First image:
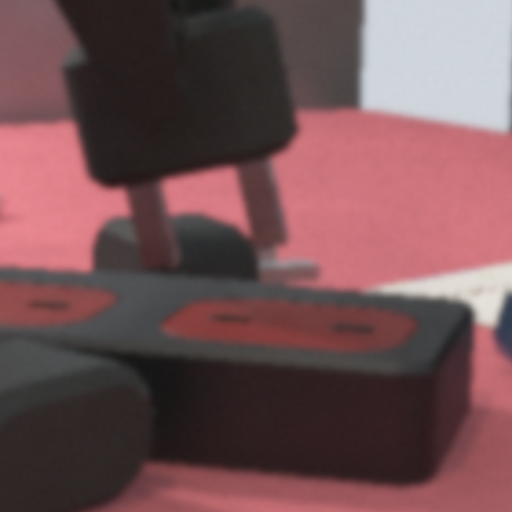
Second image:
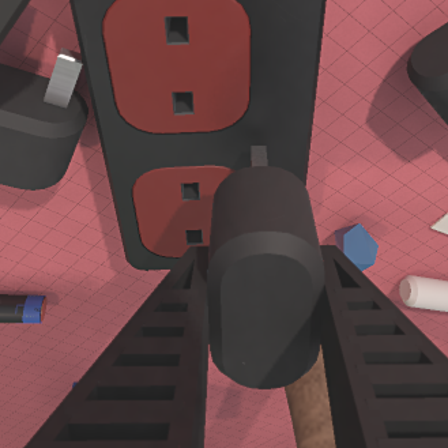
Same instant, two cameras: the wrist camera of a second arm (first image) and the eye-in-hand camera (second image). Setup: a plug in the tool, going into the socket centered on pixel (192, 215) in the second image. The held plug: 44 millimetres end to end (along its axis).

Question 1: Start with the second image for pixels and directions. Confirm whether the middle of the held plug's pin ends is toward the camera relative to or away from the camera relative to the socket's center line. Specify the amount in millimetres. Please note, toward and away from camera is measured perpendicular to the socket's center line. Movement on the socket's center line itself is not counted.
Toward, 19 mm
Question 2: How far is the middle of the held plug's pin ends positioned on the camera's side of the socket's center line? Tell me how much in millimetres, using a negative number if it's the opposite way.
+19
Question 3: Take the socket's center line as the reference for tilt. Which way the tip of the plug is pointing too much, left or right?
It points too much to the right.
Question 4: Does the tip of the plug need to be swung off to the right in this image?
No.
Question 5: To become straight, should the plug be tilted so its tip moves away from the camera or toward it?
It should be tilted so its tip moves toward the camera.
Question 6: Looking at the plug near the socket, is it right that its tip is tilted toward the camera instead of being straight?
No
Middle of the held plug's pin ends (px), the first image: x=217, y=256
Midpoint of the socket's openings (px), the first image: x=290, y=322
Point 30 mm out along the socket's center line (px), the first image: x=296, y=153
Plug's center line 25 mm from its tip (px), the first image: x=186, y=127
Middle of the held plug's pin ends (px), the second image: x=258, y=189
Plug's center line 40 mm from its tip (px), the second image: x=265, y=307
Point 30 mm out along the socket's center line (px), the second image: x=190, y=310
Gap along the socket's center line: 7 mm
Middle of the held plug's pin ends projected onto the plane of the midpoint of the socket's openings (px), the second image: x=255, y=170
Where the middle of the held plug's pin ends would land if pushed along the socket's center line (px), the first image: x=216, y=294
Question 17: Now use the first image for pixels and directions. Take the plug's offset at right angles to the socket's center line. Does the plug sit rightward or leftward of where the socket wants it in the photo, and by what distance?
Leftward, 14 mm
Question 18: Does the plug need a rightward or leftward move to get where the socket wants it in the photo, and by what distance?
Rightward, 14 mm
